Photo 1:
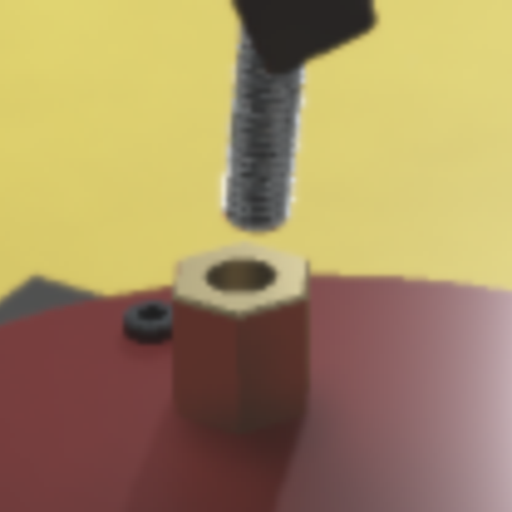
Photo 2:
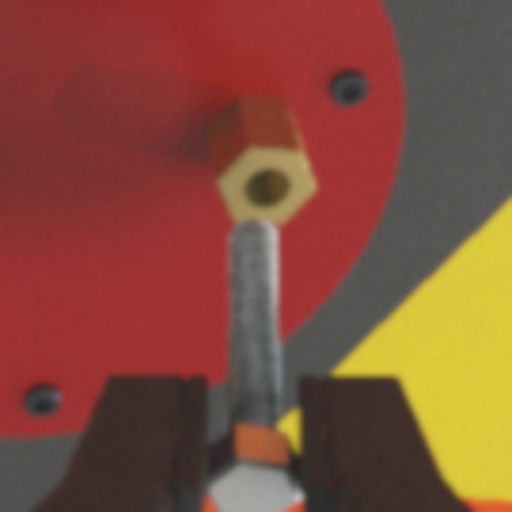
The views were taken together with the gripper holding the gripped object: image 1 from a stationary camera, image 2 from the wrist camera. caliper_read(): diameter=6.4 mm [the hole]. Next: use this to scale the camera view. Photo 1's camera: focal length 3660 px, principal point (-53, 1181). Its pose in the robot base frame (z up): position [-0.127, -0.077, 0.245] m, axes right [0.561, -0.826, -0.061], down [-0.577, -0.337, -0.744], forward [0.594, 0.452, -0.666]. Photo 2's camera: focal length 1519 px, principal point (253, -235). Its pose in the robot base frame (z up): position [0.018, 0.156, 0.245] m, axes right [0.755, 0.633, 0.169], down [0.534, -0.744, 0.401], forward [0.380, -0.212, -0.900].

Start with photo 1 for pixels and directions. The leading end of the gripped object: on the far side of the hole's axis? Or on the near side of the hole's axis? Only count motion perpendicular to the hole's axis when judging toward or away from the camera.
Near side
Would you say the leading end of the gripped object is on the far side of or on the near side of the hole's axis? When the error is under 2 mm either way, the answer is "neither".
Near side
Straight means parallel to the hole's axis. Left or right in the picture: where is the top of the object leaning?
Right
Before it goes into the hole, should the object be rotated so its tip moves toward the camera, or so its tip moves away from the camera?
It should be rotated so its tip moves toward the camera.
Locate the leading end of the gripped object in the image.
(255, 214)
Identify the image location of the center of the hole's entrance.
(241, 276)
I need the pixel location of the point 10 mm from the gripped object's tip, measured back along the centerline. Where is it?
(265, 114)
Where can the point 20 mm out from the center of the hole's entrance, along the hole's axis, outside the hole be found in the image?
(239, 60)
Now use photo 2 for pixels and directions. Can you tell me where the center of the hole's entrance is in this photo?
(267, 188)
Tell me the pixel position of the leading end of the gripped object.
(253, 234)
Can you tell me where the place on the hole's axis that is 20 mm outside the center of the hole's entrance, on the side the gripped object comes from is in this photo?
(297, 298)
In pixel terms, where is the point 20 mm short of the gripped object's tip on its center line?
(253, 363)
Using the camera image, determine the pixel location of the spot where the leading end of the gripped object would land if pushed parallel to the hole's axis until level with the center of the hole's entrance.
(243, 196)
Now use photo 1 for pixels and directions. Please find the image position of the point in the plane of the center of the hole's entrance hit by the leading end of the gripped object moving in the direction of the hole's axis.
(256, 292)
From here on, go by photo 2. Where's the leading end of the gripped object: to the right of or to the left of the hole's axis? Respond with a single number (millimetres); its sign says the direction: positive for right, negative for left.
-3.2
